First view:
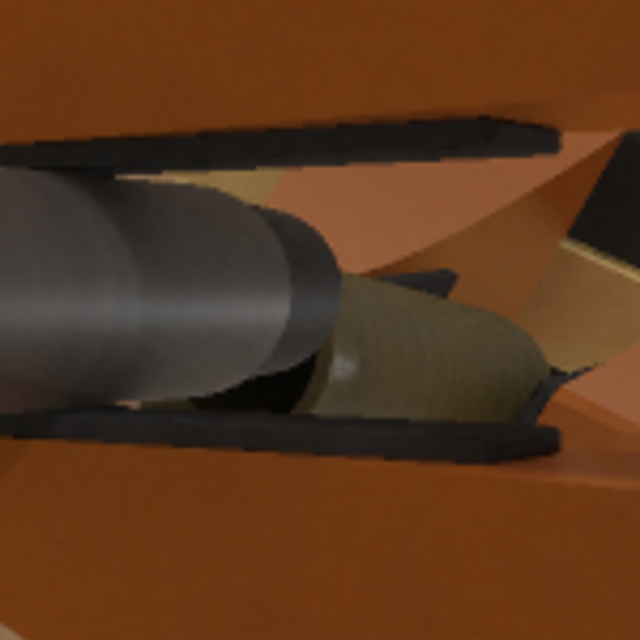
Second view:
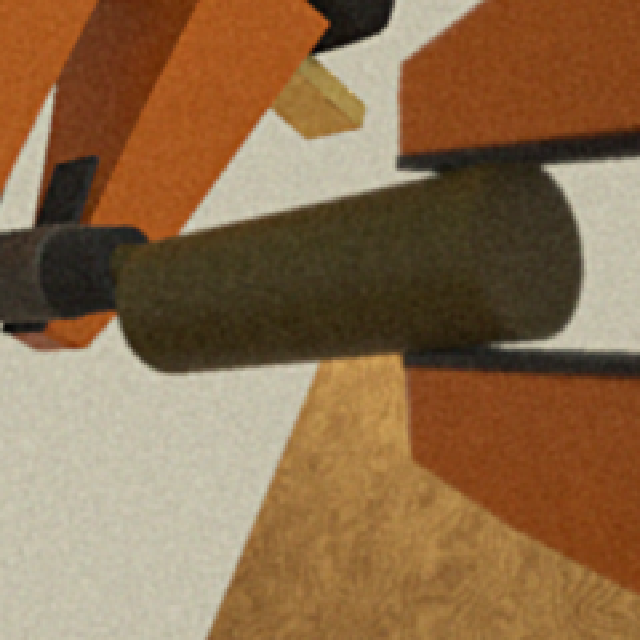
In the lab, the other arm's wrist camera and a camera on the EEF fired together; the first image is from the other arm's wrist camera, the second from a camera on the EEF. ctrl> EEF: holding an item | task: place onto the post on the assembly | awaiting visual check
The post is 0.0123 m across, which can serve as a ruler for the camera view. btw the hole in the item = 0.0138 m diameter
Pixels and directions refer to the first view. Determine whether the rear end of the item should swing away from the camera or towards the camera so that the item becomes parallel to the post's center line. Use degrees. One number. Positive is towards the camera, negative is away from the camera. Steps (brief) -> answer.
Leading end at [222, 348]
30 mm back along its center line: [380, 378]
If it were straight, that would be at [368, 341]
The difference has a component of 11.9 px towards the camera
At about 12.37 px/mm, that's 11.9 / 12.37 = 1.0 mm
Its rear end leans asin(1.0 / 30) = 2° that way, so its leading end points away from the camera
So: -2

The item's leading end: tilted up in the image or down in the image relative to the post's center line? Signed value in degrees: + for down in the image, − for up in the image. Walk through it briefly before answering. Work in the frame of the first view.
Leading end at [222, 348]
30 mm back along its center line: [380, 378]
If it were straight, that would be at [368, 341]
The difference has a component of 37.0 px down in the image
At about 11.76 px/mm, that's 37.0 / 11.76 = 3.1 mm
Its rear end leans asin(3.1 / 30) = 6° that way, so its leading end points up in the image
So: -6

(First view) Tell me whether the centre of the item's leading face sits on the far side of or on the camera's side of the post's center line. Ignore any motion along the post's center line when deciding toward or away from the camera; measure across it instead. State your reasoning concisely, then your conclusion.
The first view: leading end at [222, 348], post at [297, 290]
The second view: leading end at [167, 307], post at [166, 264]
Let g be the gap along the axis, d the offset away from the first view's camera, and s the offset downward in the first view
s ≈ 4.0 mm
In the first view it looks -5.1 mm out along the axis: 0.35 g - 0.94 d + 0.04 s = -5.1
In the second view it looks -0.2 mm out along the axis: 0.7 g - 0.38 d - 0.6 s = -0.2
Solving: g = 7.7 mm, d = 8.5 mm
So: Far side
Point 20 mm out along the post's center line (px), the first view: [399, 290]
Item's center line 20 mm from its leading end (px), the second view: [292, 286]
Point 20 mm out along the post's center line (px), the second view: [291, 254]
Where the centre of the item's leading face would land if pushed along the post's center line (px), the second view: [123, 308]
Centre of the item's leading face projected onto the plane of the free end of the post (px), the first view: [179, 350]

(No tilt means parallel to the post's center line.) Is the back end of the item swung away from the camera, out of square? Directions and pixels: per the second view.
No
